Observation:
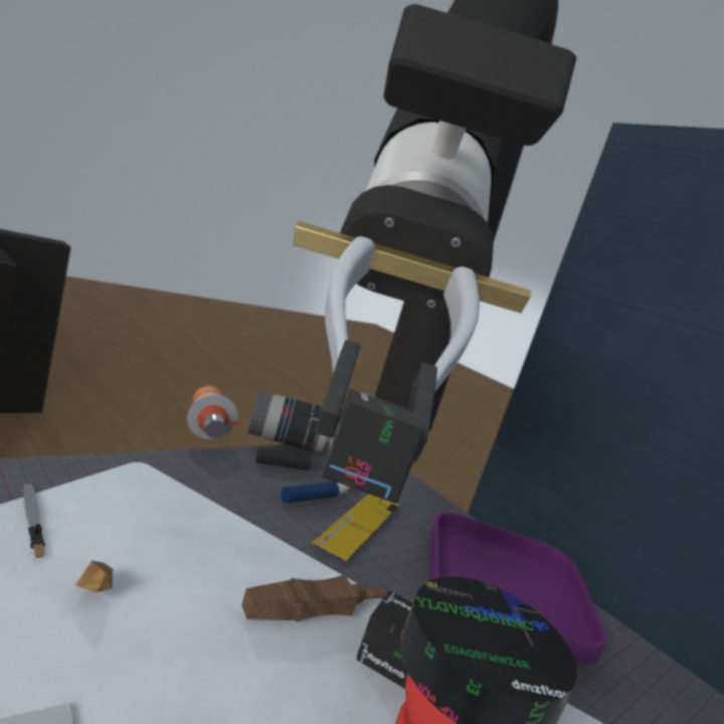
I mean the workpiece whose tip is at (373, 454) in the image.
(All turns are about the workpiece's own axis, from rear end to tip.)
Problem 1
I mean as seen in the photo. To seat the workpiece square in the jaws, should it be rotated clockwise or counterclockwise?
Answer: Counterclockwise

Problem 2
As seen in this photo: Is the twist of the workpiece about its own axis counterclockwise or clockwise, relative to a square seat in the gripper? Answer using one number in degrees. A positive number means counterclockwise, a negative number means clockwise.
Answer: -4
